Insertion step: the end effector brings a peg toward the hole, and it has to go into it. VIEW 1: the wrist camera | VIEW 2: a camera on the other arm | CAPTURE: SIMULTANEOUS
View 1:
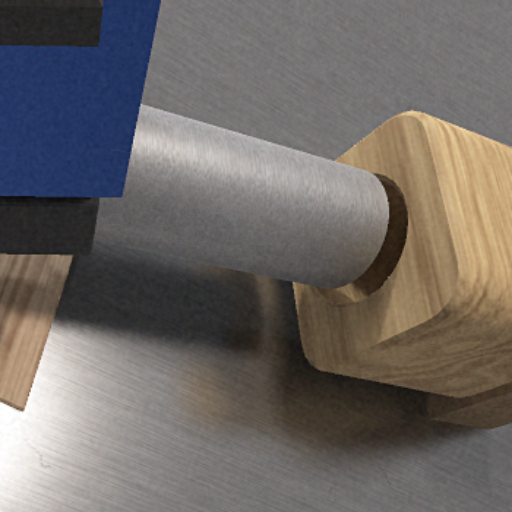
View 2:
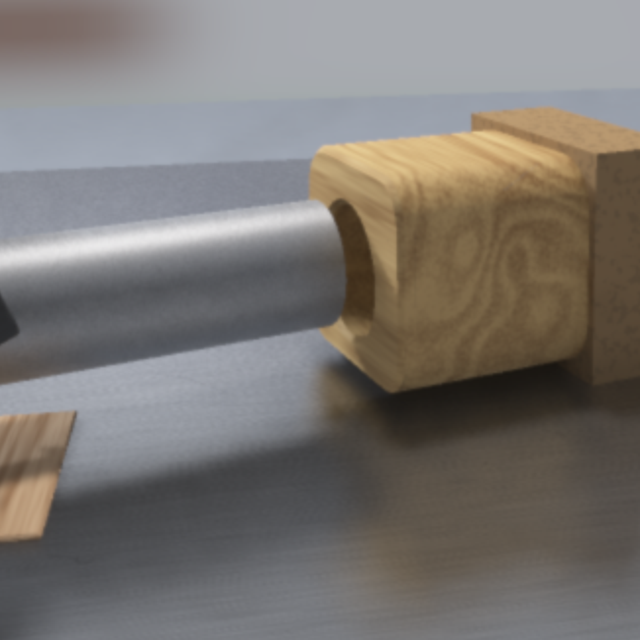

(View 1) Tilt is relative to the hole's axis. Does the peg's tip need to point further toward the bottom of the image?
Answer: Yes
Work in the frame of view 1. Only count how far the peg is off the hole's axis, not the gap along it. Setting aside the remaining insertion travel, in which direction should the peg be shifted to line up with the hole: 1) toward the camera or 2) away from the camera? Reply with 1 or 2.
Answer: 2
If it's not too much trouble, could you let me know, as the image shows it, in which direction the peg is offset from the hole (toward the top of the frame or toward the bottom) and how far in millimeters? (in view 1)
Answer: Toward the top of the frame, 2 mm
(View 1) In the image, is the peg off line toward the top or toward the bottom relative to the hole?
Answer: Toward the top
